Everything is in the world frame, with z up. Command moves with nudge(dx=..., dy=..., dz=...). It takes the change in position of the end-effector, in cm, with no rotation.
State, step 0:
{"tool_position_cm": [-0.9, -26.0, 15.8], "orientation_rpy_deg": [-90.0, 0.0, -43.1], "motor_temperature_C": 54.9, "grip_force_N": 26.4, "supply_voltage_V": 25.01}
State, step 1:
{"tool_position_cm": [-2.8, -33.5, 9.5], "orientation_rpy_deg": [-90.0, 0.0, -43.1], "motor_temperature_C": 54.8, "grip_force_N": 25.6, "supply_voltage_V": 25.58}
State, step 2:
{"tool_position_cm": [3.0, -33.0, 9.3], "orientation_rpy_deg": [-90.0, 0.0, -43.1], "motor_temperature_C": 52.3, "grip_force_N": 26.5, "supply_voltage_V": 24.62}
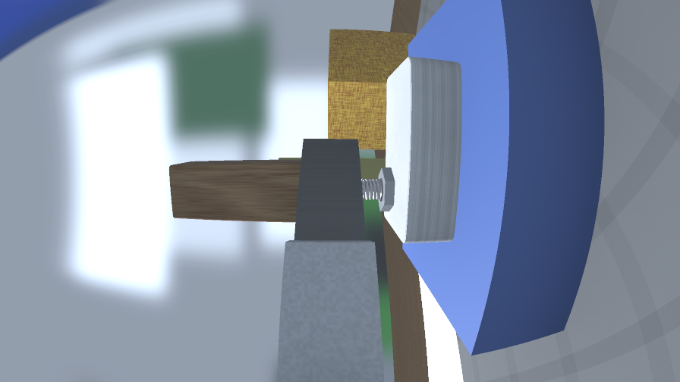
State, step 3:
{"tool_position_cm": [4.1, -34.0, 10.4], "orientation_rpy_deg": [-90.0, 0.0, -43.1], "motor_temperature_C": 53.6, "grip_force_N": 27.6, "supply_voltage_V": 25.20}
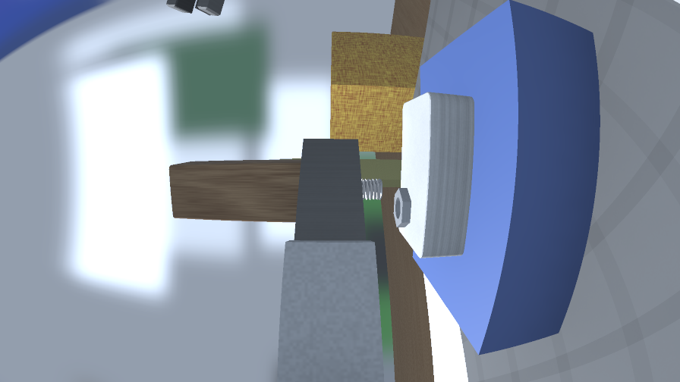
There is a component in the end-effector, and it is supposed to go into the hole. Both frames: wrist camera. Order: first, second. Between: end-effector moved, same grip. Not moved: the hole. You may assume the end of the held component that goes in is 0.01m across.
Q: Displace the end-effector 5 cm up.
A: nudge(dx=0.0, dy=0.0, dz=5.0)
